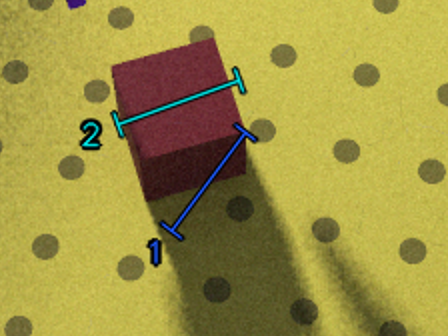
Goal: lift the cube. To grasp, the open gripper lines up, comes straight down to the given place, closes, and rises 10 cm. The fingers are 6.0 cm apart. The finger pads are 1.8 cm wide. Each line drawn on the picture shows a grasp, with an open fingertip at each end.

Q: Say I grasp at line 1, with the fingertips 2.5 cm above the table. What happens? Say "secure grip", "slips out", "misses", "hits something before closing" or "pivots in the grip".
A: hits something before closing
